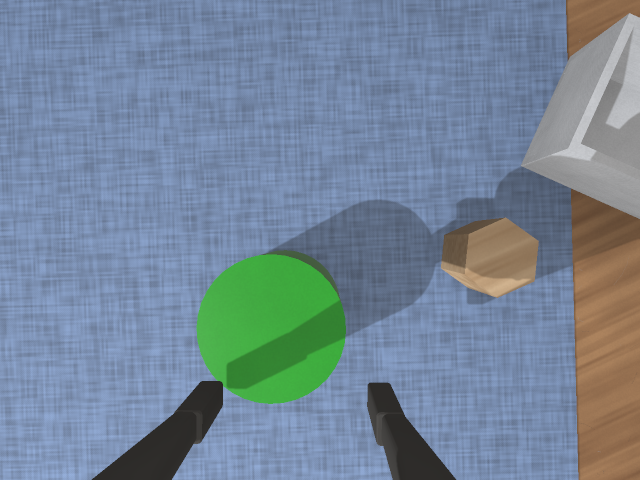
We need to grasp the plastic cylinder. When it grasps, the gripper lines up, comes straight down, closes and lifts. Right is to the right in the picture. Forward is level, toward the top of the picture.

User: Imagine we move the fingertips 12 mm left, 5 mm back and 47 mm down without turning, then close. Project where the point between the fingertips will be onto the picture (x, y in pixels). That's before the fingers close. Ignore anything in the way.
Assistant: [277, 366]

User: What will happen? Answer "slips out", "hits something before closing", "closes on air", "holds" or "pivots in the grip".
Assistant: slips out

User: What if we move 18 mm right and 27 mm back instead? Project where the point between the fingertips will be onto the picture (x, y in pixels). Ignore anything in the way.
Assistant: [343, 469]

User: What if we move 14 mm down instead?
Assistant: [297, 381]
